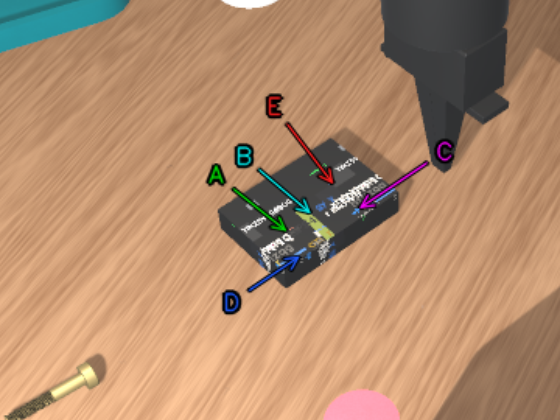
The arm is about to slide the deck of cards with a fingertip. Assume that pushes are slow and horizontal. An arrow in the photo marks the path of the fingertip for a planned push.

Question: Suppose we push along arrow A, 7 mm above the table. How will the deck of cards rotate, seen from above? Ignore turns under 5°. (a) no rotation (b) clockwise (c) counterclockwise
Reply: c
